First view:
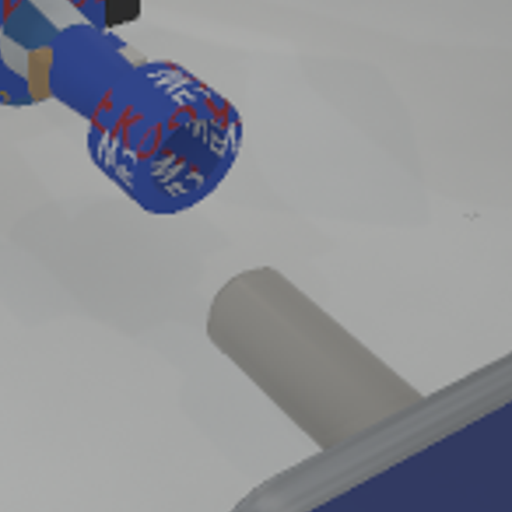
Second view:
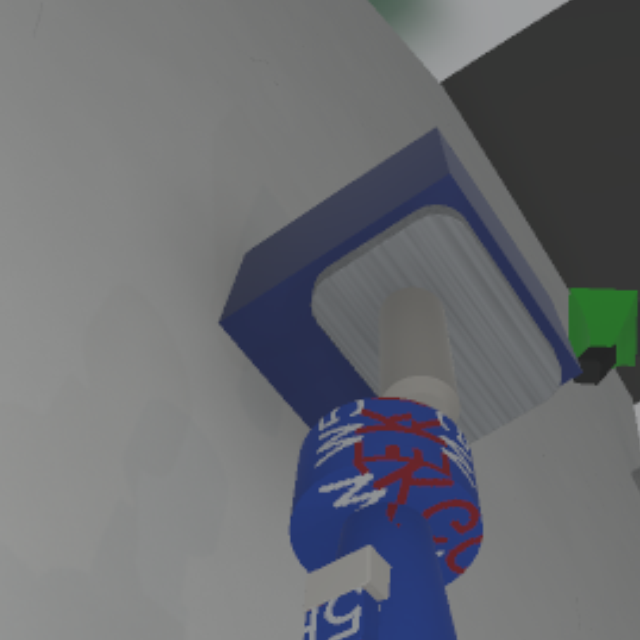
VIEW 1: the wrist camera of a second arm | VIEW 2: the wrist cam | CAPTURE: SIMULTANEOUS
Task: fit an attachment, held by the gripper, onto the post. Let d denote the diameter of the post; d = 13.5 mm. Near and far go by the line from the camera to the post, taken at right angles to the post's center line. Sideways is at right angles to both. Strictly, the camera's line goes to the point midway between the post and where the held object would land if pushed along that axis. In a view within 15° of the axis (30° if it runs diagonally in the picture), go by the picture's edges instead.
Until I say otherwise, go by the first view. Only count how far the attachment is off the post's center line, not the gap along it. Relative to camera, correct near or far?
Near

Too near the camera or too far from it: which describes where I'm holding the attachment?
Too far from it.

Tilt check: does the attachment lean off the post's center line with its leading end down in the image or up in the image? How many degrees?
0°
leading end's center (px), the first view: (188, 157)
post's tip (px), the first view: (236, 298)
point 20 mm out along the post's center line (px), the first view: (153, 222)
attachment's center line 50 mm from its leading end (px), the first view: (29, 25)
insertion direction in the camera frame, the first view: [0.51, 0.52, -0.69]
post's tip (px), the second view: (420, 416)
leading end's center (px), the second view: (385, 468)
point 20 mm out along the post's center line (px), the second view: (426, 494)
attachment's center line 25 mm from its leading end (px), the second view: (387, 616)
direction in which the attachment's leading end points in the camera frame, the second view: [-0.03, -0.38, 0.92]
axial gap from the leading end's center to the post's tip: 28.8 mm
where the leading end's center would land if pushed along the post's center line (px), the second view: (383, 354)
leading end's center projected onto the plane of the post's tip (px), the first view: (310, 257)

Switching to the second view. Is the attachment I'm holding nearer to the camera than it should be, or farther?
It's nearer than it should be.

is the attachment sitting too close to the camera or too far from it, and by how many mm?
too close to the camera, 12.1 mm
